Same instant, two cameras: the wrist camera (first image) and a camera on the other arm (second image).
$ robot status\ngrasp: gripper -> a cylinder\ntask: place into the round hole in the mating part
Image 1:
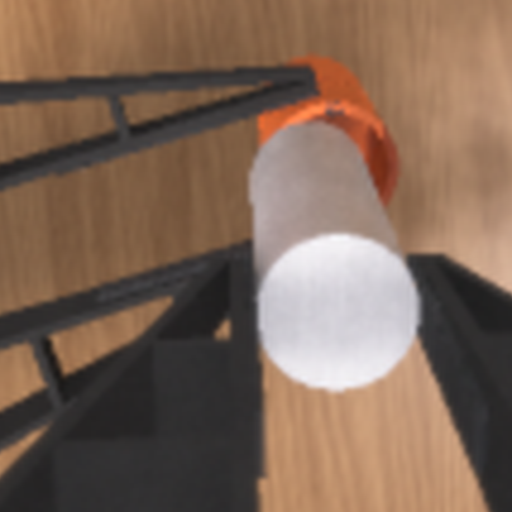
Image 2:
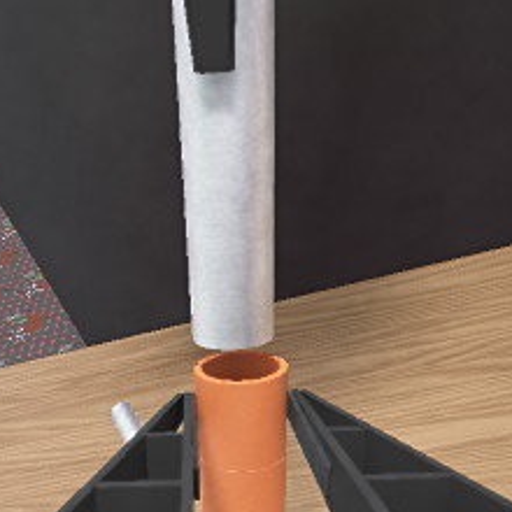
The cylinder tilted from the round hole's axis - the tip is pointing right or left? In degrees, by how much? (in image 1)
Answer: 1° right
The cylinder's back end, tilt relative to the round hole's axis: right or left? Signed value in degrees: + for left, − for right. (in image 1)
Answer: 1
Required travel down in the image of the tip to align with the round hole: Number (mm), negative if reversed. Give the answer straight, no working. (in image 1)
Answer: 1
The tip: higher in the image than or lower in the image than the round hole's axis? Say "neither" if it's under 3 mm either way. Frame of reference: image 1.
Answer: neither
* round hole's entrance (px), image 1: [332, 169]
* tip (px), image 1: [309, 178]
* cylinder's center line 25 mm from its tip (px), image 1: [318, 224]
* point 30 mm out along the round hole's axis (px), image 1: [350, 222]
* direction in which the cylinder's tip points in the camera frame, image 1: [-0.01, -0.35, 0.94]
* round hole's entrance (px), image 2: [240, 366]
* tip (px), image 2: [232, 336]
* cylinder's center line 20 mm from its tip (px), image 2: [230, 235]
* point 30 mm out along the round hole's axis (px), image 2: [237, 221]
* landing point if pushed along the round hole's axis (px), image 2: [233, 373]
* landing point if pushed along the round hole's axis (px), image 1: [305, 165]
